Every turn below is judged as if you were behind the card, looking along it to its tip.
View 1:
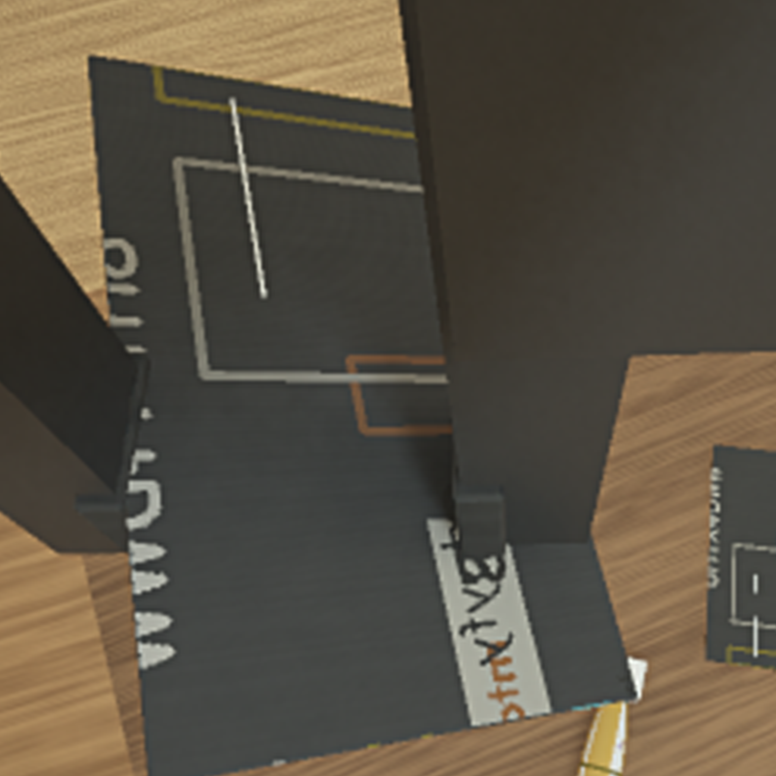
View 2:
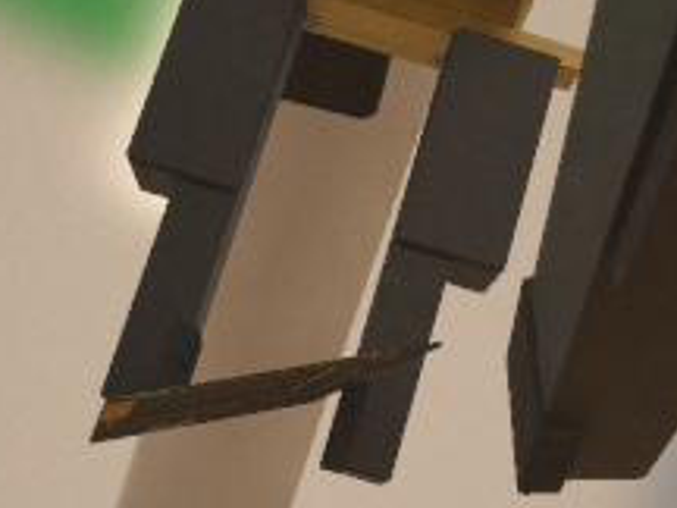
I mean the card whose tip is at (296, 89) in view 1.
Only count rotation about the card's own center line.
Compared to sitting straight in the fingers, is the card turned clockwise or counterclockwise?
Clockwise
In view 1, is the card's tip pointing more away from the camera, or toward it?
Away
